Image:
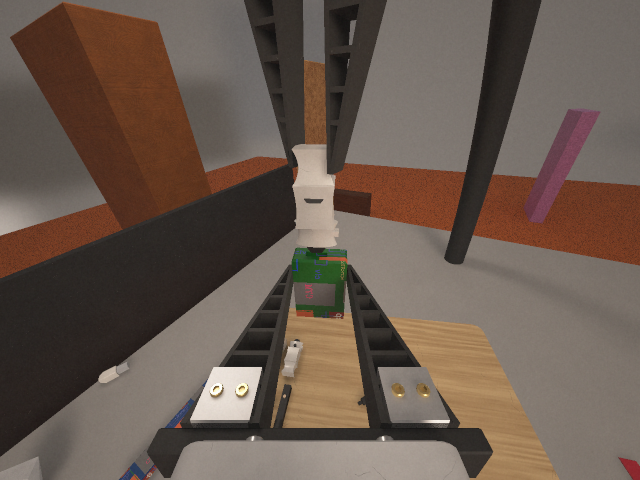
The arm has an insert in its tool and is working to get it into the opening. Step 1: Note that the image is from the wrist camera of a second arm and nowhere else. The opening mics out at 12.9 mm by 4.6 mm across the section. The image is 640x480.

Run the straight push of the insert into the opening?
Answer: Yes. It's lined up and straight, so push it straight in.

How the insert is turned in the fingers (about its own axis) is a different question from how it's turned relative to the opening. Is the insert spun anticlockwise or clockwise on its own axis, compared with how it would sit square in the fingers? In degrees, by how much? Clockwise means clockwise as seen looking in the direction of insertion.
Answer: anticlockwise, 28.9 degrees

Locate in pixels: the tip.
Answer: (316, 252)

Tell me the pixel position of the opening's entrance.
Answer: (316, 254)

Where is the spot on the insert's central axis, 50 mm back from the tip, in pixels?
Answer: (315, 172)

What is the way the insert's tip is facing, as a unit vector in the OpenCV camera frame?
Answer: [0.01, 0.85, 0.53]

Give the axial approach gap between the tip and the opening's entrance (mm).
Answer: 1 mm

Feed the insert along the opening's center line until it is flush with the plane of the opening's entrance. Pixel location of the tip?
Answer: (316, 253)
